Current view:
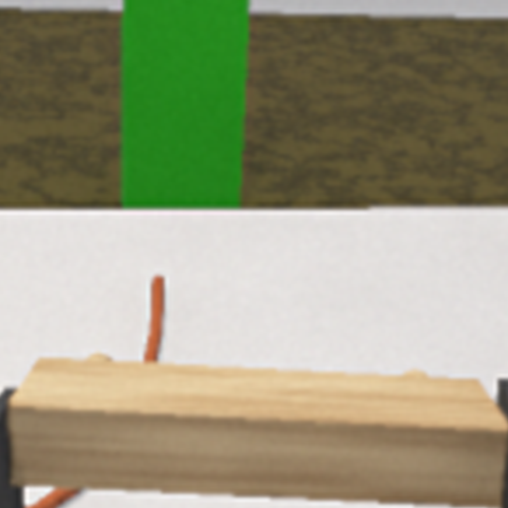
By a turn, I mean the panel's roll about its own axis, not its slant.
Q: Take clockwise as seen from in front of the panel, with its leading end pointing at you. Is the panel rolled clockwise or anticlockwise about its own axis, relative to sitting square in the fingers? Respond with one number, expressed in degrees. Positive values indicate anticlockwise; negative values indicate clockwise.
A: +4
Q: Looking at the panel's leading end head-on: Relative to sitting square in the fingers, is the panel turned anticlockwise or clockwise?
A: Anticlockwise
